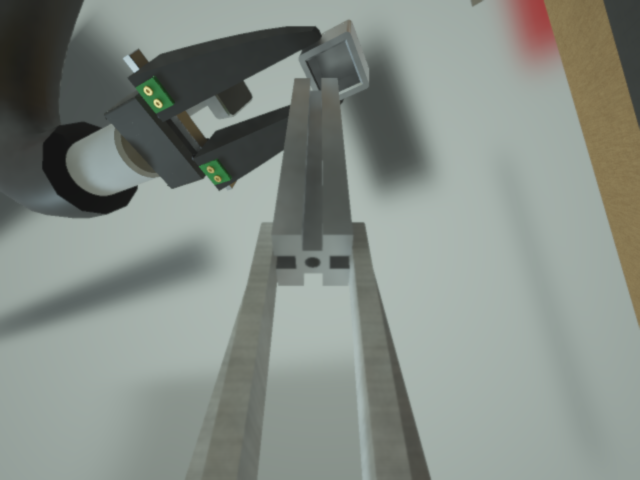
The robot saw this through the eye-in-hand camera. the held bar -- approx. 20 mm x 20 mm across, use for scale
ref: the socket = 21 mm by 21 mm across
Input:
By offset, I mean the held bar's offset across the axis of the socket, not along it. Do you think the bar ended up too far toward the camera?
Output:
No

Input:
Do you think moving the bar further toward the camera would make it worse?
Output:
No

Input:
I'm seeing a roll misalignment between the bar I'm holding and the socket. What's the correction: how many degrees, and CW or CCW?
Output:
25.9° CCW

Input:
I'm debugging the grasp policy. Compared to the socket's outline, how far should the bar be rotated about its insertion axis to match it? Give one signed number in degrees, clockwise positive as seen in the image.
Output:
-25.9°

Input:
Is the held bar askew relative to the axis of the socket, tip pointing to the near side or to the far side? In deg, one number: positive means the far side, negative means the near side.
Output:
1.3

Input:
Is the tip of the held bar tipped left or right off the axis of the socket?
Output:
Left

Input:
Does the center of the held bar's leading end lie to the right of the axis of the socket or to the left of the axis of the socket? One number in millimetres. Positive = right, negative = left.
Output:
-6.0

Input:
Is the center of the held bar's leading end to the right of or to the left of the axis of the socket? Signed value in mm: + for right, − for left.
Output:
-6.0
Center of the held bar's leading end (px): (316, 99)
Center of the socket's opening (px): (334, 72)
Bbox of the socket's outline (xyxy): [307, 42, 360, 99]
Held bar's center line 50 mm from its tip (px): (315, 153)
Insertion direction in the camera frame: [0.09, -0.70, 0.70]
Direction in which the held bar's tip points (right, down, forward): [0.00, -0.70, 0.71]
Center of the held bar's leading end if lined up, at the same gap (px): (331, 89)
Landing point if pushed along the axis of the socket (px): (320, 82)
